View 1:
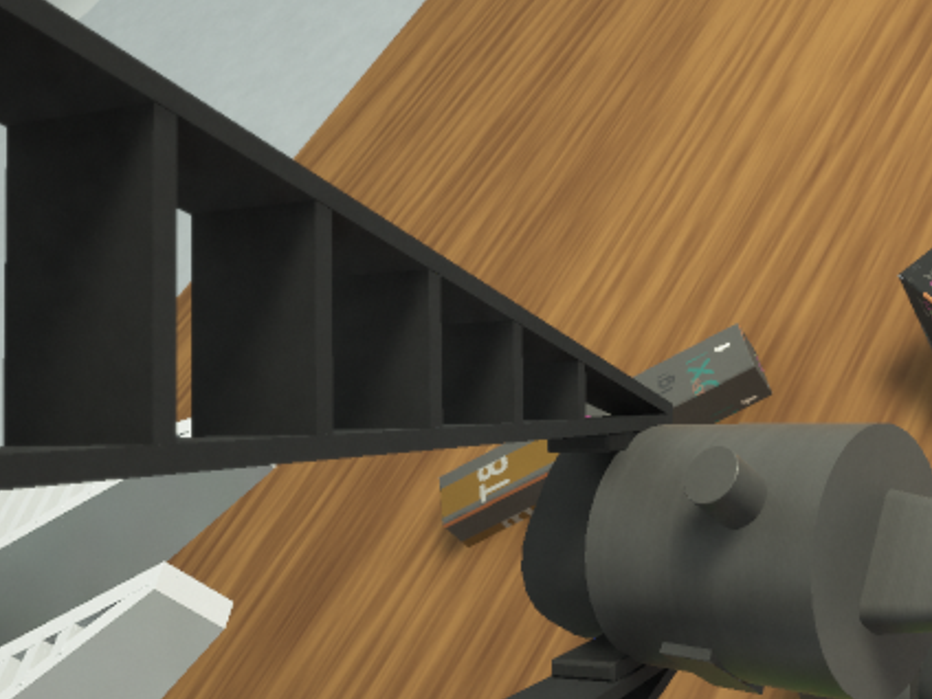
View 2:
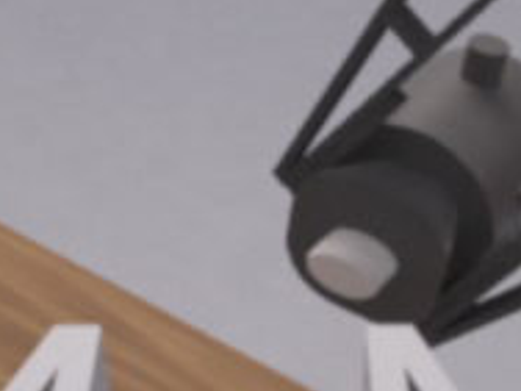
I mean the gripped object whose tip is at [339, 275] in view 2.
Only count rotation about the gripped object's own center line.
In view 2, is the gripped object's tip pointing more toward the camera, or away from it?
toward

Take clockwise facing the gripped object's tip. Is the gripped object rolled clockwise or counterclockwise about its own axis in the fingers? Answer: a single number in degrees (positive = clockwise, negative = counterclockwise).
-30

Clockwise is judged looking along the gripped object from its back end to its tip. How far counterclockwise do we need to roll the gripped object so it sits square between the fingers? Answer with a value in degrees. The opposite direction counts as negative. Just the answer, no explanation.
30

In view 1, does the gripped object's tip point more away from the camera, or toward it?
away

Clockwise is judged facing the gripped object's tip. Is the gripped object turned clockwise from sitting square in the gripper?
no

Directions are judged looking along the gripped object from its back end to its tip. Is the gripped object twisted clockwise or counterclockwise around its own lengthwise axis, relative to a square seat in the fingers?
clockwise
